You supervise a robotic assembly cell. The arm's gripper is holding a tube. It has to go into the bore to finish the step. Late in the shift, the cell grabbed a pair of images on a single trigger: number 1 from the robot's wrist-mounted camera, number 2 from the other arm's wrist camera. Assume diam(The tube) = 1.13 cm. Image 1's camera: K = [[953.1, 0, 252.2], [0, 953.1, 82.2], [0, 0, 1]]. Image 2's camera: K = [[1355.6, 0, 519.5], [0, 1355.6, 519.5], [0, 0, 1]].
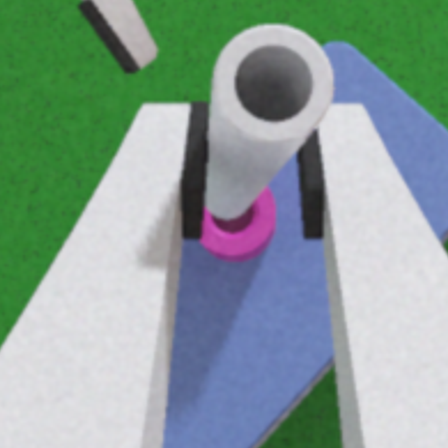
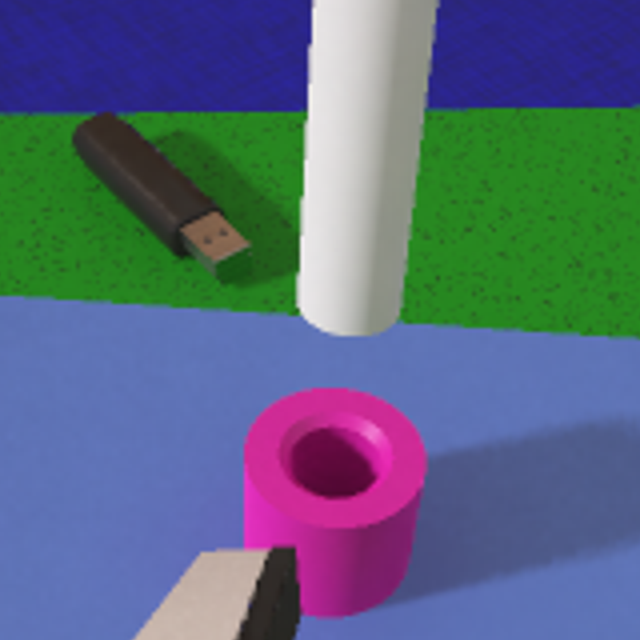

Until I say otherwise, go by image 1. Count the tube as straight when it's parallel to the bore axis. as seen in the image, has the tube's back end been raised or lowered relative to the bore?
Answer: it's been lowered.

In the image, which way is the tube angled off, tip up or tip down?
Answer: Tip up

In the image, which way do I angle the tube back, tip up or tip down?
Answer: Tip down

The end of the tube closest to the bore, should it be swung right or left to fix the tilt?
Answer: It should be swung right.
